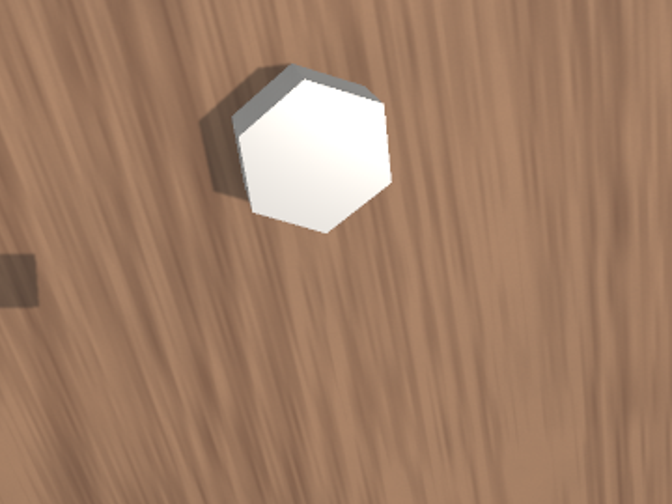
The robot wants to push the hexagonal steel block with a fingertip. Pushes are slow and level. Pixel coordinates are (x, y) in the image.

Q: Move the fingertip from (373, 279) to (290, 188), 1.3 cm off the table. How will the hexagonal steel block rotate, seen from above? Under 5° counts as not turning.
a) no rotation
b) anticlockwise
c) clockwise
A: c
